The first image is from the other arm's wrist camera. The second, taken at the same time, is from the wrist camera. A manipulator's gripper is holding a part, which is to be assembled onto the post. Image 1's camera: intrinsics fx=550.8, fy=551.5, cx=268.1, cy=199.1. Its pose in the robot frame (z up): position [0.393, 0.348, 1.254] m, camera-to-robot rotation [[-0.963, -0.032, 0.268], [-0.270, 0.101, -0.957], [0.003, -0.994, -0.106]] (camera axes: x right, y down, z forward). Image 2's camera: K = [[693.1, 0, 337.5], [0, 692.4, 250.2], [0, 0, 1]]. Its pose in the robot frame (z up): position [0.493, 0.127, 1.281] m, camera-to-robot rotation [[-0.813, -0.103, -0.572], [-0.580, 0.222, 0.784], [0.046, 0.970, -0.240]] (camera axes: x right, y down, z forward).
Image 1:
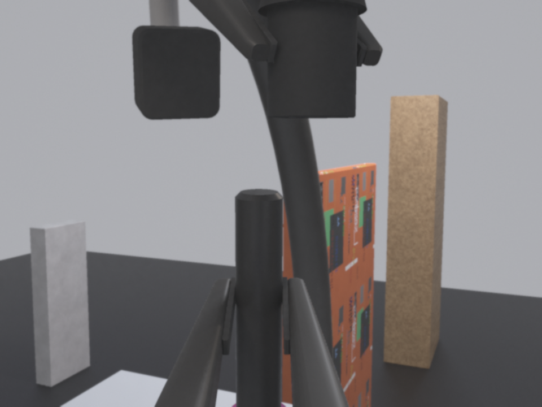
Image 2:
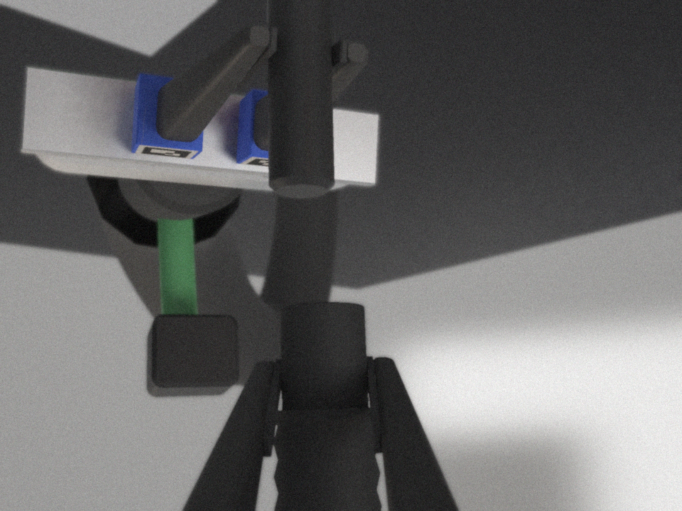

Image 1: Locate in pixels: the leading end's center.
(311, 117)
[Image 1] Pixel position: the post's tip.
(259, 191)
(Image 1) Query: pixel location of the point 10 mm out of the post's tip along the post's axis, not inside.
(259, 149)
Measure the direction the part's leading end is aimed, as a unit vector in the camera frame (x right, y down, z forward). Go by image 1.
[0.00, 0.99, 0.13]
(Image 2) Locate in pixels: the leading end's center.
(322, 307)
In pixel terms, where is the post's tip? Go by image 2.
(301, 191)
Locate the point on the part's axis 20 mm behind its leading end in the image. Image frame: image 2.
(325, 409)
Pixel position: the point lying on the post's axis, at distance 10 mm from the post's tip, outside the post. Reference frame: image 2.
(302, 248)
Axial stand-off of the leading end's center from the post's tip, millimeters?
18.0 mm
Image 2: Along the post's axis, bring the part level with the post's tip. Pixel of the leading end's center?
(320, 220)
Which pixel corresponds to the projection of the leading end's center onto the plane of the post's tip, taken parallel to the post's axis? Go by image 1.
(309, 208)
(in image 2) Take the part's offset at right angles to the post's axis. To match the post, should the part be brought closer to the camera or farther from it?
Closer
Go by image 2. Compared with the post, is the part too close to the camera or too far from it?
Too far
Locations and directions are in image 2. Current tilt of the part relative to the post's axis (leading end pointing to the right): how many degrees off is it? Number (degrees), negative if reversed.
-0.4
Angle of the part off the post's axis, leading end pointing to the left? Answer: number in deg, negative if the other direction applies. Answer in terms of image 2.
0.4
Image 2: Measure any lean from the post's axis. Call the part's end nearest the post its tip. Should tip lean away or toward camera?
toward
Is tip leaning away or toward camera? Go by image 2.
away
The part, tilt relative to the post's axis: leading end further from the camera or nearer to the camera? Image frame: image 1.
Nearer
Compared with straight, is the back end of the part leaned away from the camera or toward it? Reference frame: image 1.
Away from the camera
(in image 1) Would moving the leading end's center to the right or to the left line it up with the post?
Left
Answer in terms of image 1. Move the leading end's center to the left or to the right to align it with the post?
Left
